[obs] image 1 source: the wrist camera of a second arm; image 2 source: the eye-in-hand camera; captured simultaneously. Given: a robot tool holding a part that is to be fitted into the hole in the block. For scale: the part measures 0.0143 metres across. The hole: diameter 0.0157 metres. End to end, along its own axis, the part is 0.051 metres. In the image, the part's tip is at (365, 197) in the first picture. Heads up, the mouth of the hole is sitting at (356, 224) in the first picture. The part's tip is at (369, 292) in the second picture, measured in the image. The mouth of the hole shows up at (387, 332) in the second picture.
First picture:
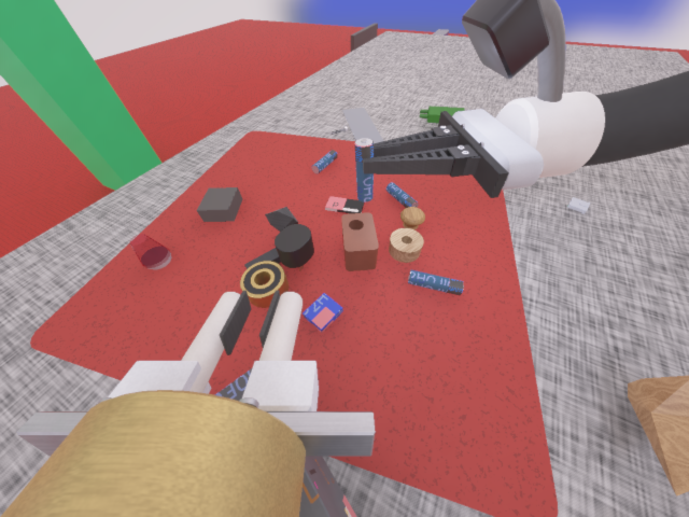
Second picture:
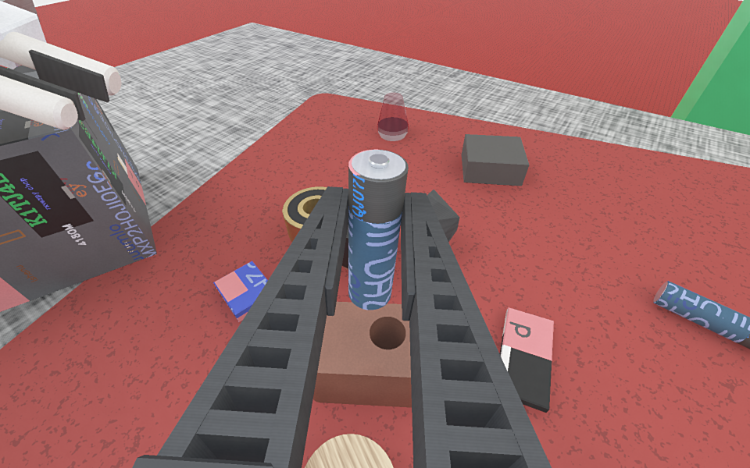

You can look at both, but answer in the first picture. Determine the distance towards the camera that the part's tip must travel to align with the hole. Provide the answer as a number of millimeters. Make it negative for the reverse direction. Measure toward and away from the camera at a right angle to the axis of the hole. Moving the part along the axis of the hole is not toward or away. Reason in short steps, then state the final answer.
The first picture: tip at (365, 197), hole at (356, 224)
The second picture: tip at (369, 292), hole at (387, 332)
Let g be the gap along the axis, d the offset away from the first picture's camera, and s the offset to the right in the first picture
s ≈ 8.1 mm
In the first picture it looks 24.4 mm out along the axis: 0.72 g + 0.7 d - 0.02 s = 24.4
In the second picture it looks -6.2 mm across the axis (right is positive): 0.99 d - 0.14 s = -6.2
Solving: g = 39.1 mm, d = -5.1 mm
=> -5.1
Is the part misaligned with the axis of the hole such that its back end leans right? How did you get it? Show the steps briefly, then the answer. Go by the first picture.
Tip at (365, 197)
50 mm back along its center line: (363, 142)
If it were straight, that would be at (367, 143)
The difference has a component of 3.7 px left
At about 1.33 px/mm, that's 3.7 / 1.33 = 2.8 mm
Its back end leans asin(2.8 / 50) = 3° that way, so its tip points right
=> No
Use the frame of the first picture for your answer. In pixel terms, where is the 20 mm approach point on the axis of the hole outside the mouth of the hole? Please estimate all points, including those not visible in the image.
(356, 210)
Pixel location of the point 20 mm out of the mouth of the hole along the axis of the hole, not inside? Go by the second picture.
(388, 306)
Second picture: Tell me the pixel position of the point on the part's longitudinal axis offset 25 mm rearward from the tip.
(373, 239)
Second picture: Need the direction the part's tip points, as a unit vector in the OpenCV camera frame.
[-0.05, 0.73, 0.68]
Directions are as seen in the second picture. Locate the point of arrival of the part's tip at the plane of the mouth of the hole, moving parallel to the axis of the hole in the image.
(372, 348)
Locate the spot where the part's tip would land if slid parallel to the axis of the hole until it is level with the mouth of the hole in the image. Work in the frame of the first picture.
(363, 228)
